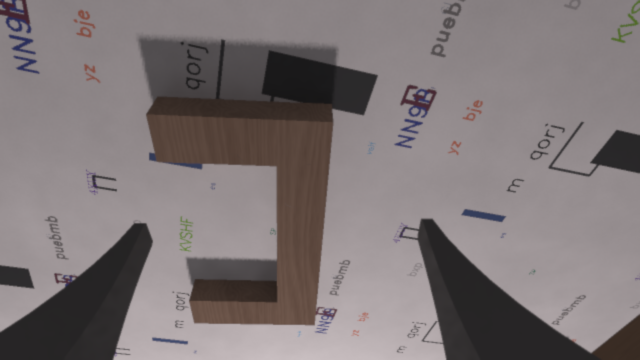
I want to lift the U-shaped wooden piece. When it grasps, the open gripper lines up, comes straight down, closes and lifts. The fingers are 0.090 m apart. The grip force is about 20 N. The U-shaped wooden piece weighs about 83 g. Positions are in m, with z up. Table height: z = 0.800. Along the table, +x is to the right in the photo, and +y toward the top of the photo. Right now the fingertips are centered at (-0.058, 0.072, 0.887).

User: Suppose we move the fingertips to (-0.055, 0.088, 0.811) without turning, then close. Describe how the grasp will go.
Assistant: The fingers miss it, and close on air.

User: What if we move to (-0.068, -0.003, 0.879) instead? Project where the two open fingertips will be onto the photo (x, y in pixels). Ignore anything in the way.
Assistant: (175, 332) and (370, 328)

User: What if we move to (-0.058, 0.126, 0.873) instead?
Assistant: (114, 55) and (437, 51)

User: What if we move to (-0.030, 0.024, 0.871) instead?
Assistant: (254, 282) and (458, 278)

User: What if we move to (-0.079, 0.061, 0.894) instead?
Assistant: (89, 271) and (358, 266)
